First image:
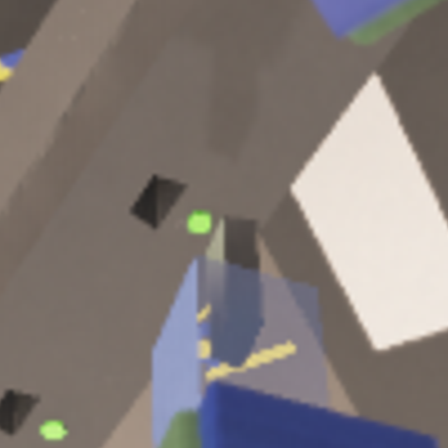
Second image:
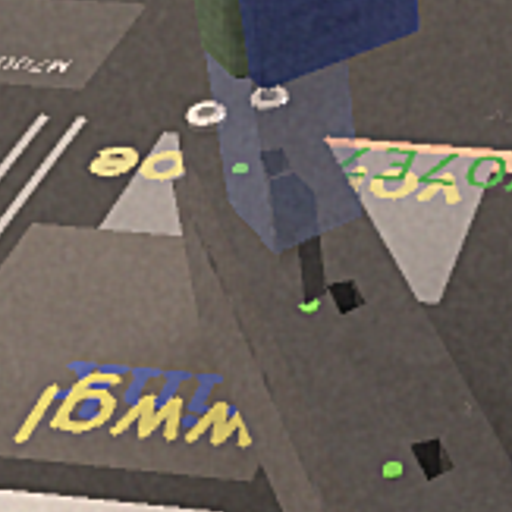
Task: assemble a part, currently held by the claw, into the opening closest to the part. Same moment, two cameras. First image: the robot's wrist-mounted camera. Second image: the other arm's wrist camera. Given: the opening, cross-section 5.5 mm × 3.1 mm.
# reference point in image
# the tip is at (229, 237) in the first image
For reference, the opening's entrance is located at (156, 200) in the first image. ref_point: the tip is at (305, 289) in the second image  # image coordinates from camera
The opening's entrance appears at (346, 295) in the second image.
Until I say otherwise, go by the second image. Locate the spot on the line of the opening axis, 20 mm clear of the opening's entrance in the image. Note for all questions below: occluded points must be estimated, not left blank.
(330, 159)
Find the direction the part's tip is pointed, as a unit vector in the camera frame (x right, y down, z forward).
[-0.03, 0.82, 0.58]
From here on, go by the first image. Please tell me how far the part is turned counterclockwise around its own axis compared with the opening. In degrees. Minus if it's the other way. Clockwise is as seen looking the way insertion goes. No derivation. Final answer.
+11
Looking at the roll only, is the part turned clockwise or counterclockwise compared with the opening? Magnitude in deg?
11° counterclockwise
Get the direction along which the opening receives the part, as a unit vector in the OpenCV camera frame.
[-0.04, -0.61, 0.79]
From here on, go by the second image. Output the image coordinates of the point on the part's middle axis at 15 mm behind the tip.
(292, 182)
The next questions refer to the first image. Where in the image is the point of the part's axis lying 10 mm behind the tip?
(233, 310)
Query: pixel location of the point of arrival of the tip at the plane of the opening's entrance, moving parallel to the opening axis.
(226, 199)
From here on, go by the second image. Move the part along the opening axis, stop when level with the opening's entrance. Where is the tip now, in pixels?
(310, 326)
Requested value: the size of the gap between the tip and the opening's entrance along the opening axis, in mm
5.8
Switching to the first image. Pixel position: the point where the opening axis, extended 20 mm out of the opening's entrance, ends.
(161, 343)
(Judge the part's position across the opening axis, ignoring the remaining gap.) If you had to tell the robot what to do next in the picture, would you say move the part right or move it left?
I'd say move it left.
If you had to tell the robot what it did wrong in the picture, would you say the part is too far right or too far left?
I'd say it's too far right.
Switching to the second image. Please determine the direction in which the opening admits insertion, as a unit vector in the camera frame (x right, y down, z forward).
[-0.03, 0.81, 0.59]
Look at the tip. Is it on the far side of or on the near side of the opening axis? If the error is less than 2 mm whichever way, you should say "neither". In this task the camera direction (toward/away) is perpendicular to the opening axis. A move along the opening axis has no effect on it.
Near side
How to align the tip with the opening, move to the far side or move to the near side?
Far side
